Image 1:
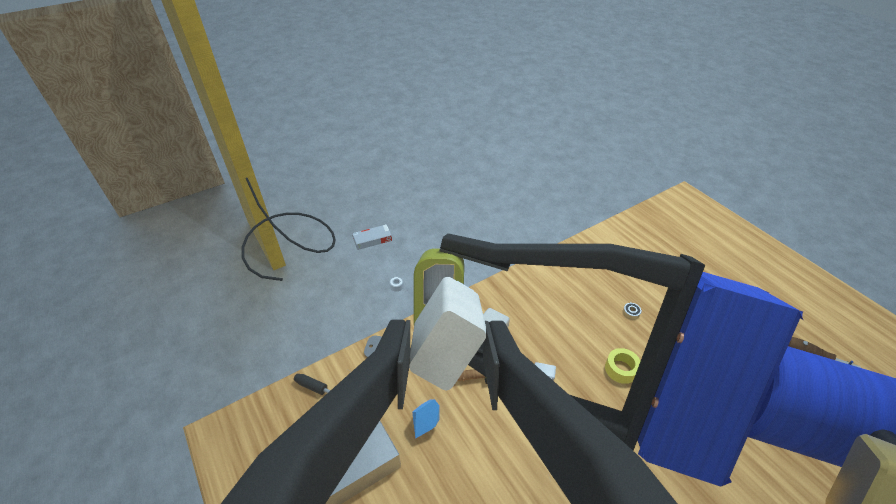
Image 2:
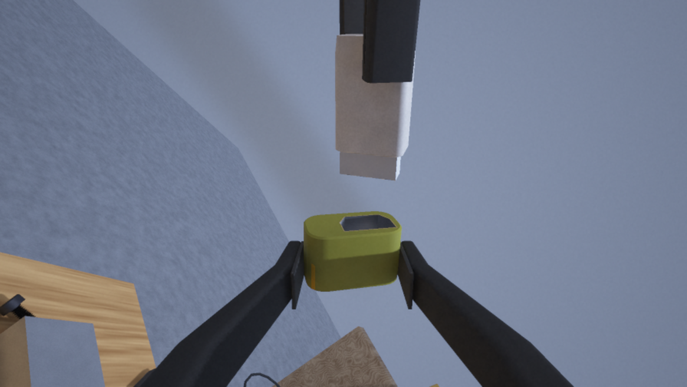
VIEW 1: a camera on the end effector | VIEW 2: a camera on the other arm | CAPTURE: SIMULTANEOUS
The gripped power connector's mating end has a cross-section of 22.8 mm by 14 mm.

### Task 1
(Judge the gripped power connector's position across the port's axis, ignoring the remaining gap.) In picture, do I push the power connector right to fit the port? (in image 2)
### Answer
No
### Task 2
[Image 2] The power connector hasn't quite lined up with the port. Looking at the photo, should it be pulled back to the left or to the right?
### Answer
It should be pulled back to the left.
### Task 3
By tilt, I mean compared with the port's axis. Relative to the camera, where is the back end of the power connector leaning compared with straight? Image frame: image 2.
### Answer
Toward the camera
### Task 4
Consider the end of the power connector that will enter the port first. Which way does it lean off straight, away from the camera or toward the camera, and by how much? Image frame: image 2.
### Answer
Away from the camera, 3.9°
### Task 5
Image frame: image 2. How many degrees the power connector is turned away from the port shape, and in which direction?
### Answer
31.0° clockwise
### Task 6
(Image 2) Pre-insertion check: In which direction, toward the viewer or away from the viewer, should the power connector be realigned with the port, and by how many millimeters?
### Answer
Away from the viewer, 5.2 mm
